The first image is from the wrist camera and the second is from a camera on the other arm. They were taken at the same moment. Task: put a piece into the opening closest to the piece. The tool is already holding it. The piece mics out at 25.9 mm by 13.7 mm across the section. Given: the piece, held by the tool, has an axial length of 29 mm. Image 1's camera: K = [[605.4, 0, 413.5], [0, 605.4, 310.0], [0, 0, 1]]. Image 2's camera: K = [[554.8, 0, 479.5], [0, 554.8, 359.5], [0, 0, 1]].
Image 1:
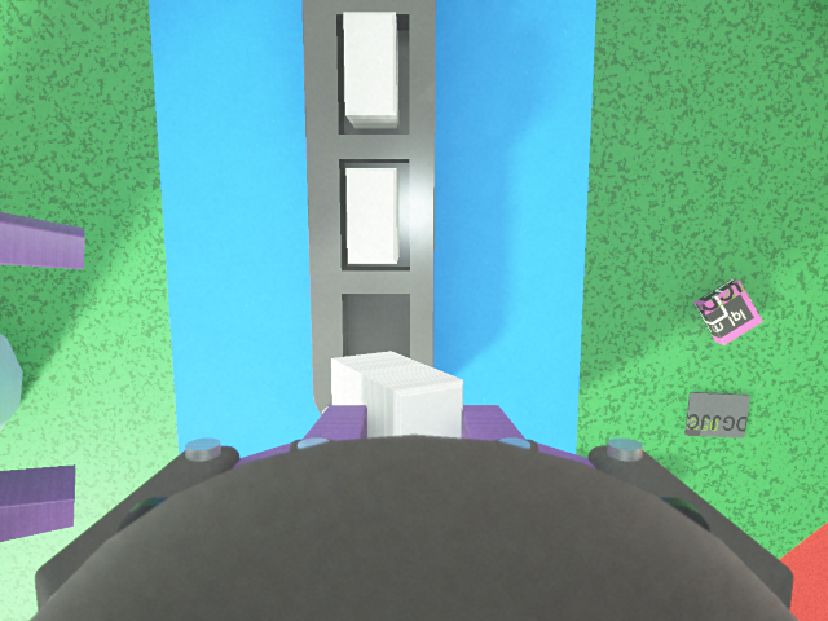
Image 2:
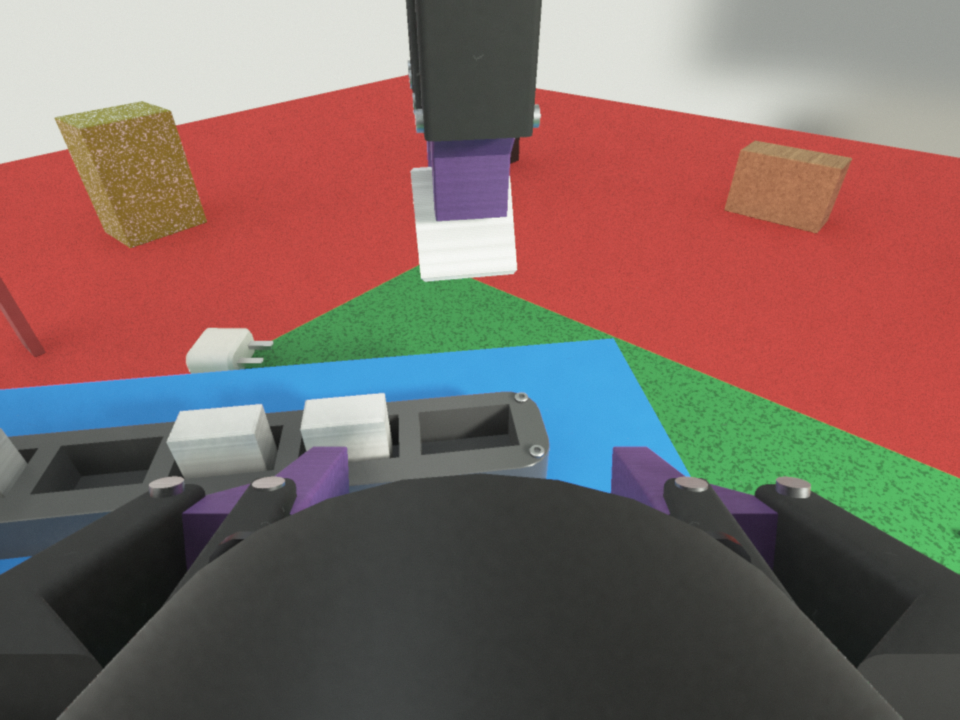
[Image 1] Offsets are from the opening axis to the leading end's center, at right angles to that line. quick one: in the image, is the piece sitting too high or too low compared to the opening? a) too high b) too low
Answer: b
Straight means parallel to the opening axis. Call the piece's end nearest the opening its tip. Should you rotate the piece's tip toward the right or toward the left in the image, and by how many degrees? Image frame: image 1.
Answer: Toward the right, 29°
